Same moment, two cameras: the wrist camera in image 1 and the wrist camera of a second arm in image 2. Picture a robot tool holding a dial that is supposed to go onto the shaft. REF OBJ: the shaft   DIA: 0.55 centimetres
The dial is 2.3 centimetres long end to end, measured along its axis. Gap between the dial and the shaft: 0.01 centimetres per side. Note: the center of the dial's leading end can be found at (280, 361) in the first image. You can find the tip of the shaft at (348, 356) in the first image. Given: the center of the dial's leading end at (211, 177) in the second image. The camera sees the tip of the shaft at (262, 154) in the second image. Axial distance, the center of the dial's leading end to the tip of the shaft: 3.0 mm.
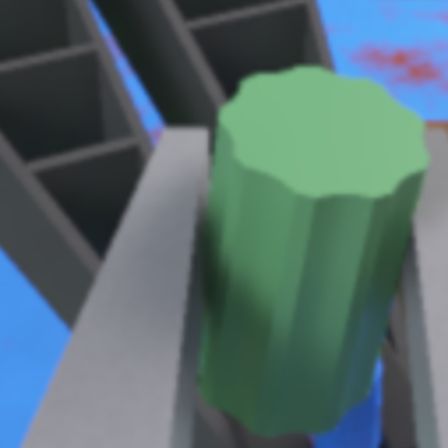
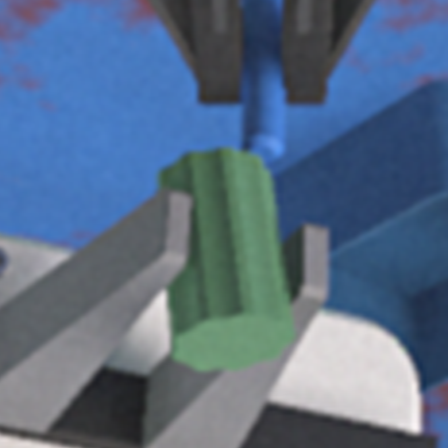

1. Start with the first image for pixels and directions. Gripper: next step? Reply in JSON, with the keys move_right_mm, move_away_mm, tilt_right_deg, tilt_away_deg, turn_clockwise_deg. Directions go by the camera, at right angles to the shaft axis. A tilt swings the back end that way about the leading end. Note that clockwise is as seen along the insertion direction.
{"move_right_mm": 5.4, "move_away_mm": 3.3, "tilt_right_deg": -8, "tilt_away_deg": 1, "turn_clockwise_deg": 0}
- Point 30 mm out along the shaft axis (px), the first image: (356, 46)
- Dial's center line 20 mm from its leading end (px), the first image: (319, 160)
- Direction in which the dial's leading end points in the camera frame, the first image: [-0.14, 0.87, 0.48]
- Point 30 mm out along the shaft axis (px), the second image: (262, 368)
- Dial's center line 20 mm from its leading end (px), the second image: (230, 321)
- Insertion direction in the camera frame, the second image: [0.00, -0.75, 0.66]
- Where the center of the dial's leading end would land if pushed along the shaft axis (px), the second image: (212, 158)
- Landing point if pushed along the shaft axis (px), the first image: (281, 387)
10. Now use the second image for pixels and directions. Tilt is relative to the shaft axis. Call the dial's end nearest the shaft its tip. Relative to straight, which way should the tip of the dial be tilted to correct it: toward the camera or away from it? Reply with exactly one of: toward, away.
away
